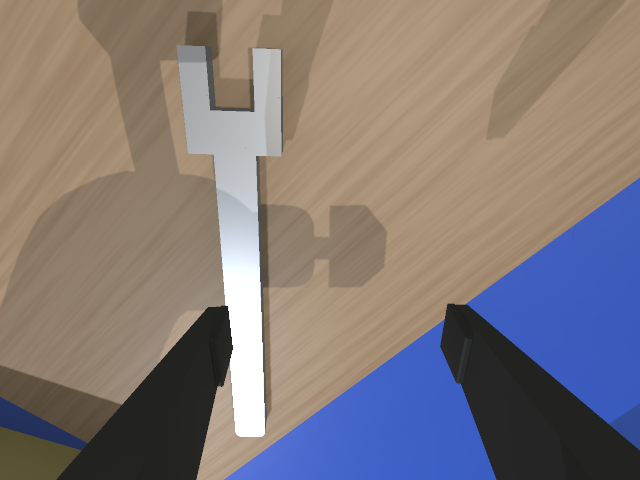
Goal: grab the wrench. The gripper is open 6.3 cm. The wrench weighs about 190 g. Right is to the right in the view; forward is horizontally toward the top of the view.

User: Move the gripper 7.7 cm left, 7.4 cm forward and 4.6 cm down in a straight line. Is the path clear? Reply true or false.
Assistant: false
